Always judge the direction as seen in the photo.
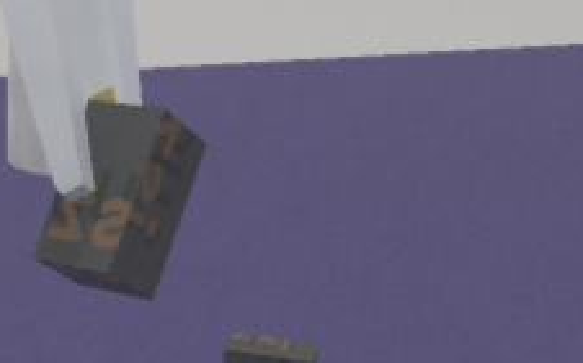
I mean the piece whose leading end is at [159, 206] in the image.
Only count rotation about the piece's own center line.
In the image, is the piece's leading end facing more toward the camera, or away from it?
toward
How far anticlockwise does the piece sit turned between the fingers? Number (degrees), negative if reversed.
+4
